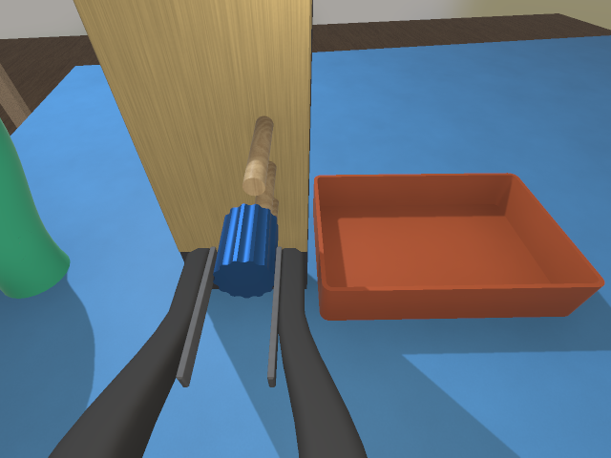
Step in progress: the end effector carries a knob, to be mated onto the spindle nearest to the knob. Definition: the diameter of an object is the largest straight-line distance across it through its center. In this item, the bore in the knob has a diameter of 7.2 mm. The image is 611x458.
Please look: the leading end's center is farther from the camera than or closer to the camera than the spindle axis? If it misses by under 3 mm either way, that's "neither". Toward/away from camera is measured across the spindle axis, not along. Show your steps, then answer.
Leading end at [251, 223], spindle at [253, 187]
Gap along the axis ≈ 11.0 mm
Pushed straight on, it lands at [255, 198]
Its miss has a component of 11.3 px farther from the camera
Scale that way ≈ 2.47 px/mm
Offset = 11.3 / 2.47 = 4.6 mm
So: Farther

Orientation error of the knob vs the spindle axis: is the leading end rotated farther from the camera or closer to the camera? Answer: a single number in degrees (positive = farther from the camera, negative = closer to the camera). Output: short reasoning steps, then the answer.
If it were straight, the knob would be seen about 46° from end-on
It's seen about 45° from end-on
Its tail end leans 46 - 45 = 1° closer to the camera, so its leading end points farther from the camera
So: 1

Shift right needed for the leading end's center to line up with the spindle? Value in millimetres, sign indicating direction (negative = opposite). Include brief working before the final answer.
Leading end at [251, 223], spindle at [253, 187]
Gap along the axis ≈ 11.0 mm
Pushed straight on, it lands at [255, 198]
Its miss has a component of 3.4 px right
Scale that way ≈ 3.27 px/mm
Offset = 3.4 / 3.27 = 1.0 mm
So: -1.0

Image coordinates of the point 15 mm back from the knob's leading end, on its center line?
[246, 264]

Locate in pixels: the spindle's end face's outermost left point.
[242, 185]

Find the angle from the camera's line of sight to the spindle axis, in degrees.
39°

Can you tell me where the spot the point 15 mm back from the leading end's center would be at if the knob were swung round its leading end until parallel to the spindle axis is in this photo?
[244, 265]

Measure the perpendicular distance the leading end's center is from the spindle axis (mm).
4.7 mm
